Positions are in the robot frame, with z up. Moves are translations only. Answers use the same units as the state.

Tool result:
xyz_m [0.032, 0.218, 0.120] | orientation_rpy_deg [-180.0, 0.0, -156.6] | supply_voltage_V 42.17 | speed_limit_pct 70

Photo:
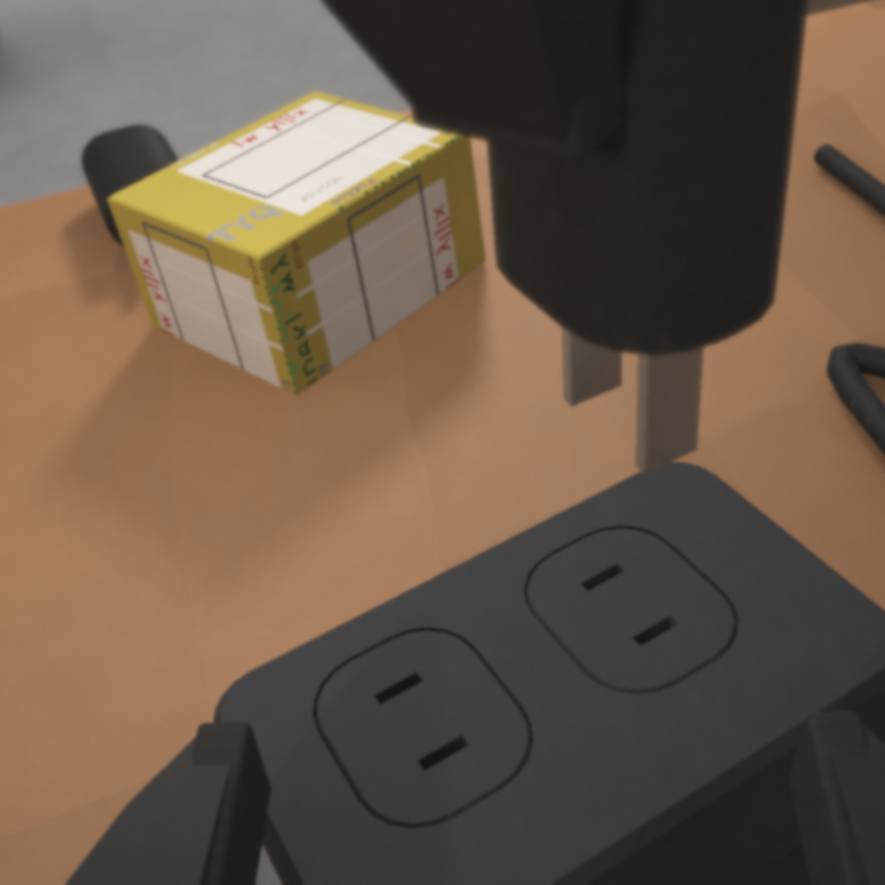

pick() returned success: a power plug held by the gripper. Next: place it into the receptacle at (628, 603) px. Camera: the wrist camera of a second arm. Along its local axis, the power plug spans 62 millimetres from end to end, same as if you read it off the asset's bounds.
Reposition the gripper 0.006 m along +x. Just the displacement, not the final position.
[0.006, 0.000, 0.000]
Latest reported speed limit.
70%
